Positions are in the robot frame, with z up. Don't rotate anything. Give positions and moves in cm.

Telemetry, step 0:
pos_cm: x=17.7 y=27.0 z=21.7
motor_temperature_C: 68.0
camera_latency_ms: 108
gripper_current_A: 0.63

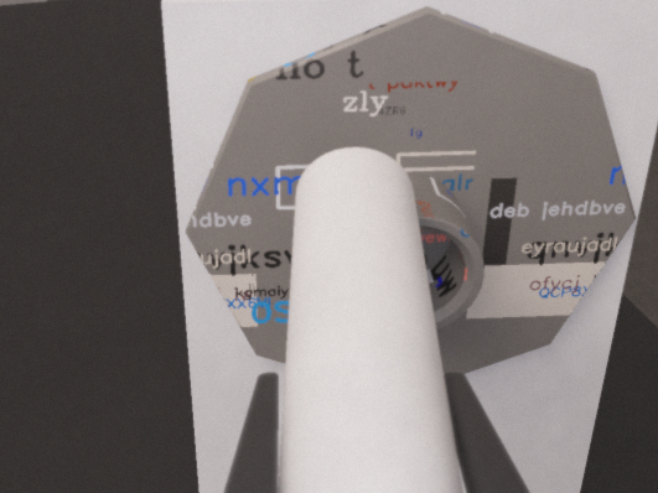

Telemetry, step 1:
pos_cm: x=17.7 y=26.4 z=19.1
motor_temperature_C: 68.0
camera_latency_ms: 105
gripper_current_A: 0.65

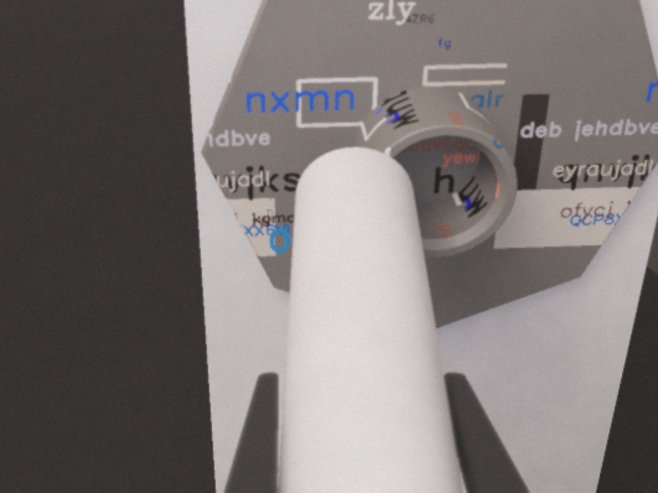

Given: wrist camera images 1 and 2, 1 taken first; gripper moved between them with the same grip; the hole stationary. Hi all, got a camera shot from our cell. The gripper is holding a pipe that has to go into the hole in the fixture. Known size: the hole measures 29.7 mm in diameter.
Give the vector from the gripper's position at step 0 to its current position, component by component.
x=0.0 y=-0.6 z=-2.6
